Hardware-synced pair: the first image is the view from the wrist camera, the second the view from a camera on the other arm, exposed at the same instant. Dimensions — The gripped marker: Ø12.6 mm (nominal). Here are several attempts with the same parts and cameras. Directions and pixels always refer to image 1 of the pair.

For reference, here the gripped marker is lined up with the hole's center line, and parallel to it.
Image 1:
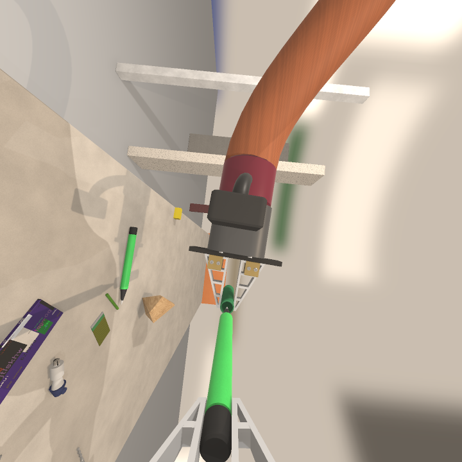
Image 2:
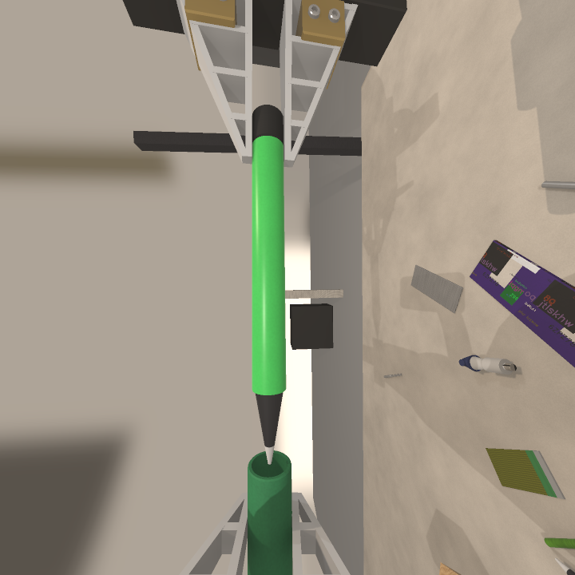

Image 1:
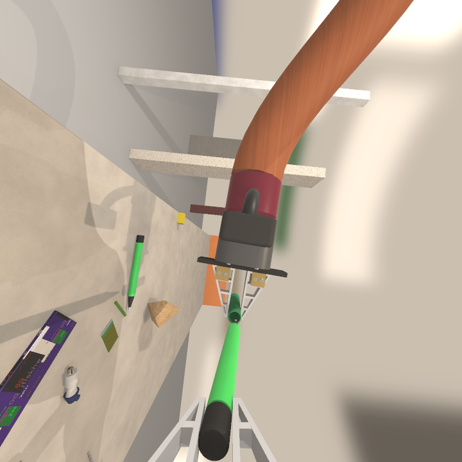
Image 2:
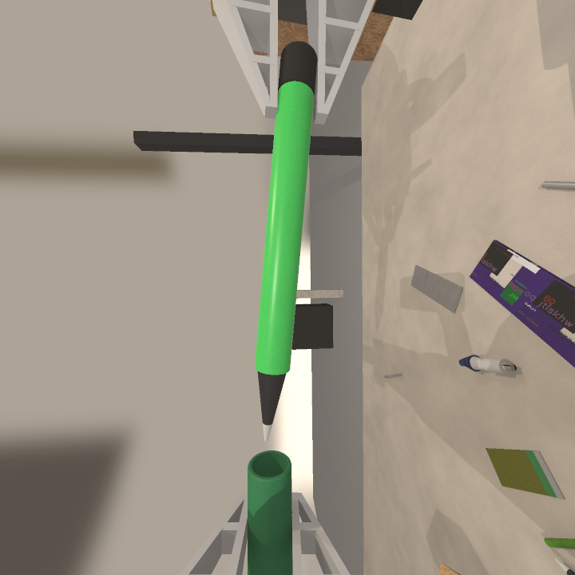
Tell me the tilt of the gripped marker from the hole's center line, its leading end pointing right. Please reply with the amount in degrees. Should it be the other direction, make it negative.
4.5

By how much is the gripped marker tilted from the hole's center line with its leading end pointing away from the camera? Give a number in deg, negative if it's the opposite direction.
6.8
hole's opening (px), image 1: [234, 317]
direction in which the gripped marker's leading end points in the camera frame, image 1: [0.09, 0.12, 0.99]
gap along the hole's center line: 9.2 mm

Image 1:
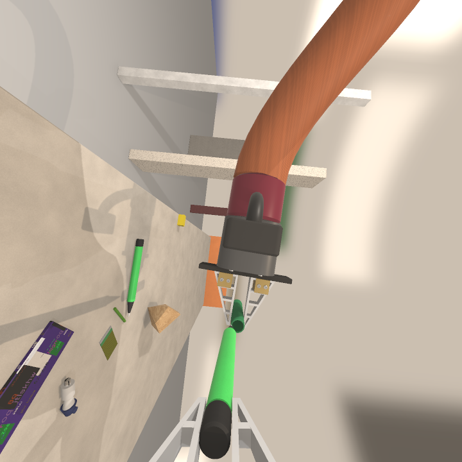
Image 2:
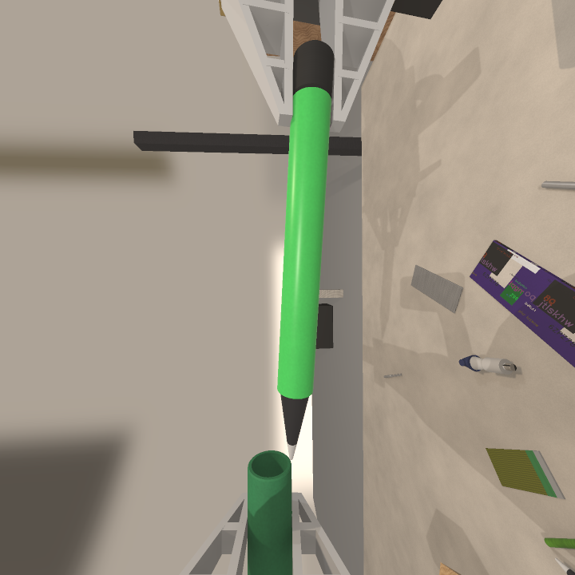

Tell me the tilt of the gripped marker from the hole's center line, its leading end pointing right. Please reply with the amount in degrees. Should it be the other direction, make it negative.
2.0

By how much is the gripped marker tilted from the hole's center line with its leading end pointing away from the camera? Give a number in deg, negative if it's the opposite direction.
9.6
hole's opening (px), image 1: [237, 326]
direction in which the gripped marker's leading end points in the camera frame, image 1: [0.05, 0.17, 0.98]
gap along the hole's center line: 2.1 mm

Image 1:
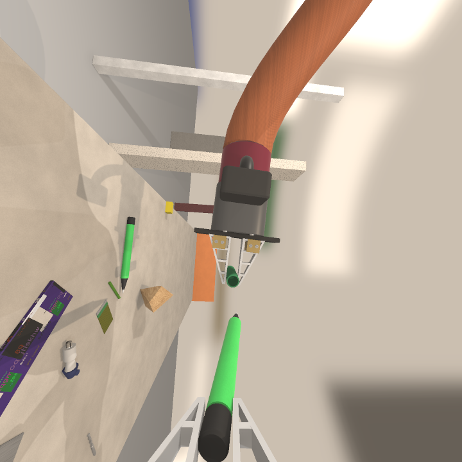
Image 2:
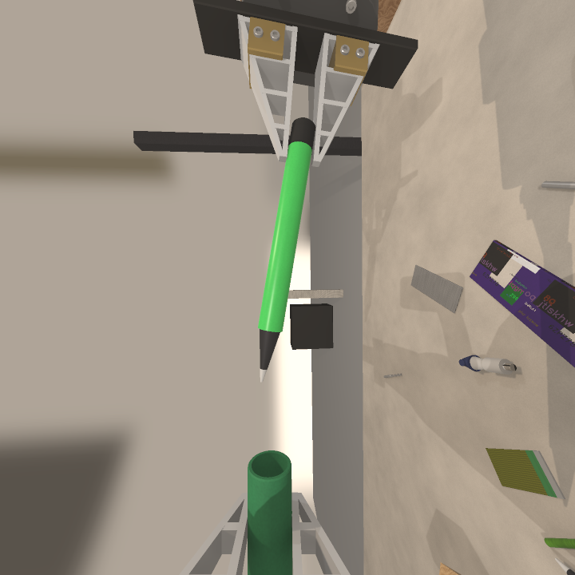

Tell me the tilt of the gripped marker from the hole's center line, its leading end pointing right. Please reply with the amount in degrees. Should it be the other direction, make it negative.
8.7

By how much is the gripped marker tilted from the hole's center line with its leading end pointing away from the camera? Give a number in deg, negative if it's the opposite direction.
5.3
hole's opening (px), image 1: [233, 281]
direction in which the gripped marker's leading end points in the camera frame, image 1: [0.10, 0.06, 0.99]
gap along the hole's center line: 19.1 mm

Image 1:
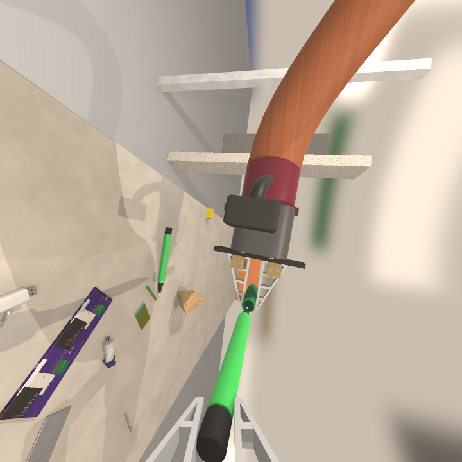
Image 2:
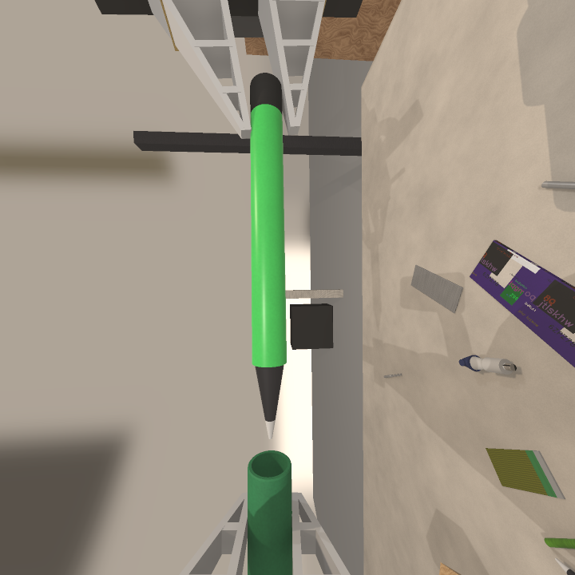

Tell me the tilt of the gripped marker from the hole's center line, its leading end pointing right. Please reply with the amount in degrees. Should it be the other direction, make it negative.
-0.4

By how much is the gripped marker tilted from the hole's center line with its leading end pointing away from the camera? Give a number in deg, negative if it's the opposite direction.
0.1
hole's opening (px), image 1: [248, 305]
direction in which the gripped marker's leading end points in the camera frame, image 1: [0.20, 0.00, 0.98]
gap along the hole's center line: 10.2 mm
